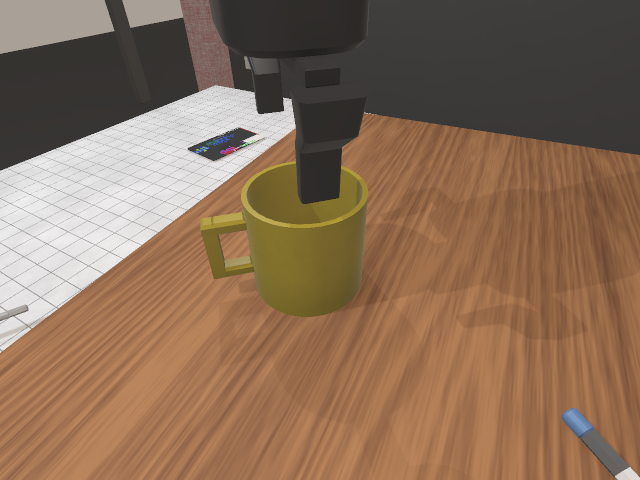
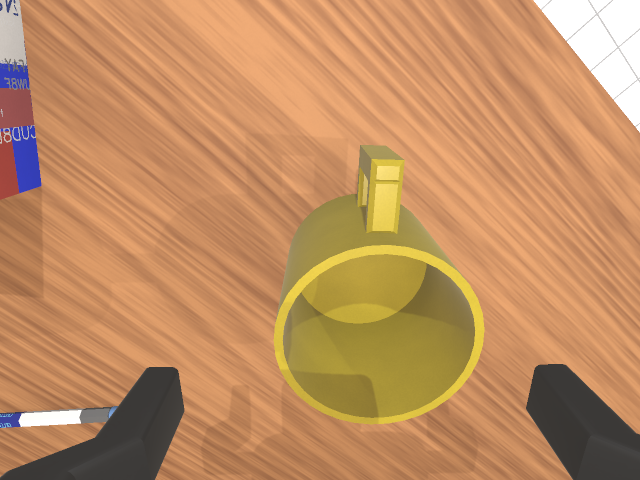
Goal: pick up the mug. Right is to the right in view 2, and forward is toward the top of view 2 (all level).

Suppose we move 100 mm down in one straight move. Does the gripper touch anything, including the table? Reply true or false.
true

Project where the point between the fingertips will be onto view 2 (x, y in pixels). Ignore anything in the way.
[339, 256]

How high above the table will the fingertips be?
14 mm
